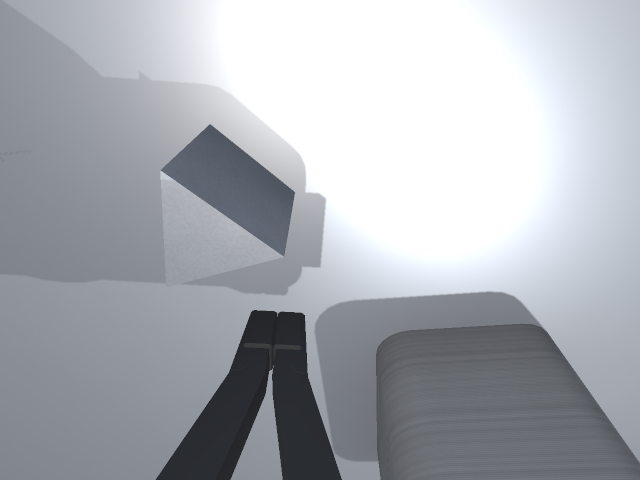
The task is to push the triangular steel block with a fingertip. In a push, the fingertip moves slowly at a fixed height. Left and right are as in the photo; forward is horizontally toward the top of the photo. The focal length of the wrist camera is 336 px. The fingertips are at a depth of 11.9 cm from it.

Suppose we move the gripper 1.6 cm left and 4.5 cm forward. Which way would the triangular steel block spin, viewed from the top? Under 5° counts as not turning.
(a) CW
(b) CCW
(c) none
a
